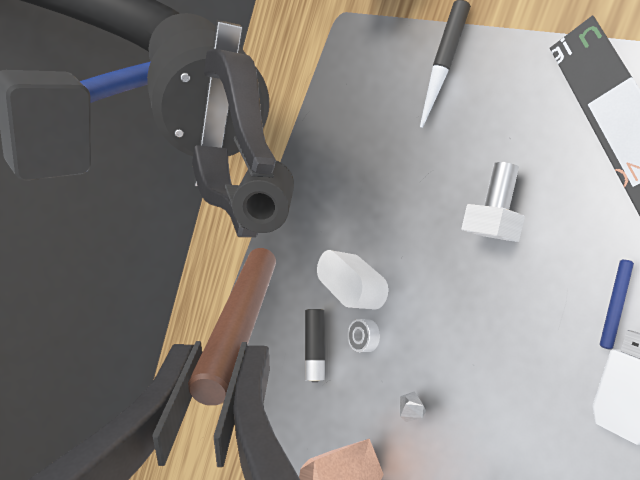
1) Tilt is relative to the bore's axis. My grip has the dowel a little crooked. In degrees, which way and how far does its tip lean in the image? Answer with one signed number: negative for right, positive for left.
-3°
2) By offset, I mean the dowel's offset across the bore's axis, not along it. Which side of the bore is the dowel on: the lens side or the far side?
the far side
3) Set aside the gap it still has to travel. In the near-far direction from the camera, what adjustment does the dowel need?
Move it nearer the camera.
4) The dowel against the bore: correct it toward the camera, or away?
toward the camera
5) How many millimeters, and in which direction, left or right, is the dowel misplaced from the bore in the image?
7.5 mm, right
